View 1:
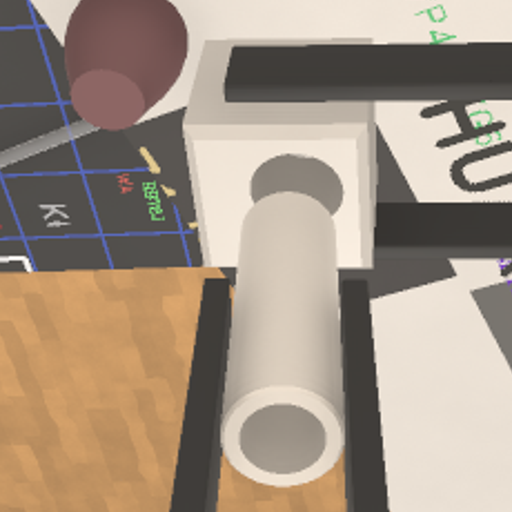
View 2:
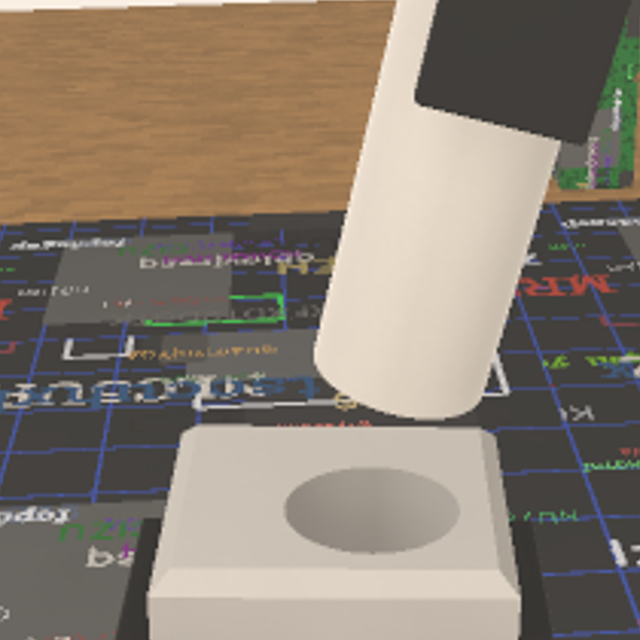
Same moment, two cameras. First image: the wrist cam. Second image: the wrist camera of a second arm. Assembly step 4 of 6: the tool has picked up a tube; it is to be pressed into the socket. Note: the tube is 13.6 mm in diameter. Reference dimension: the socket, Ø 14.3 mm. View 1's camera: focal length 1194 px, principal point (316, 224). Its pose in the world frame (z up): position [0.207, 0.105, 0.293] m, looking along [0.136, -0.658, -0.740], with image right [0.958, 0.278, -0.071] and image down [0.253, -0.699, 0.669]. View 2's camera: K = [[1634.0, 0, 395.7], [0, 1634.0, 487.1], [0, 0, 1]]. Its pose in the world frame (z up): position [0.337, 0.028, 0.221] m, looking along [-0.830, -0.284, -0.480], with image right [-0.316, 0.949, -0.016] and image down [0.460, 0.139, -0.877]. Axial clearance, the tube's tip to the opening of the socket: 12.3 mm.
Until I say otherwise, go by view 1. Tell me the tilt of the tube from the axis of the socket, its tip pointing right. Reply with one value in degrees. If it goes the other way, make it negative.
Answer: -3
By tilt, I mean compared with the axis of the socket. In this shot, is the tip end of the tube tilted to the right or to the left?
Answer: It's tilted to the left.
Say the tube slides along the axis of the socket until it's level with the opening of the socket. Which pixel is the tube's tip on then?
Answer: (295, 181)
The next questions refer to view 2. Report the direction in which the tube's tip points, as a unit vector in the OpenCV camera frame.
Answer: [-0.23, 0.81, 0.54]
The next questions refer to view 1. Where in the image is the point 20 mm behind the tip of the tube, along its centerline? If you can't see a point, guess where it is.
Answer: (286, 308)
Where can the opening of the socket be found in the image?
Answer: (296, 191)
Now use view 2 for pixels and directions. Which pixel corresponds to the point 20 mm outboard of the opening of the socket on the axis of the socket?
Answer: (375, 277)
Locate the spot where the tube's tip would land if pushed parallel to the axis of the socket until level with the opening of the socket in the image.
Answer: (396, 508)
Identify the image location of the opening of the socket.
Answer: (372, 508)
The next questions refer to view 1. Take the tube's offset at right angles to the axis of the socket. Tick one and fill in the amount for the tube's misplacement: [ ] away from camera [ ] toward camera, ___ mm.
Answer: Toward camera, 2 mm
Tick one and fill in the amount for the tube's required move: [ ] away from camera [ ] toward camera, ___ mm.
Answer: Away from camera, 2 mm
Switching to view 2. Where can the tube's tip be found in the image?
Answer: (399, 370)
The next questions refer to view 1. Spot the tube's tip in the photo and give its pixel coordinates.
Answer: (288, 234)
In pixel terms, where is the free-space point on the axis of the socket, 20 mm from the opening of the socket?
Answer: (284, 280)
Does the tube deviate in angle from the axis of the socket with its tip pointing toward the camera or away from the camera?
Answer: away
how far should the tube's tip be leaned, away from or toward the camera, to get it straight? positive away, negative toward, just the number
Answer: -13°
